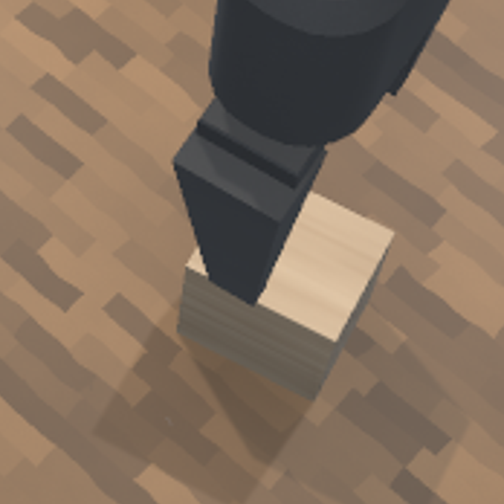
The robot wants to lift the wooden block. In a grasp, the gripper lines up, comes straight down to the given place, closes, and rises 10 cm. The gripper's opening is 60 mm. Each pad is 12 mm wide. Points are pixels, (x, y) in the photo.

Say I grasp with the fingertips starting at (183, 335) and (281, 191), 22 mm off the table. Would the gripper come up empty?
No
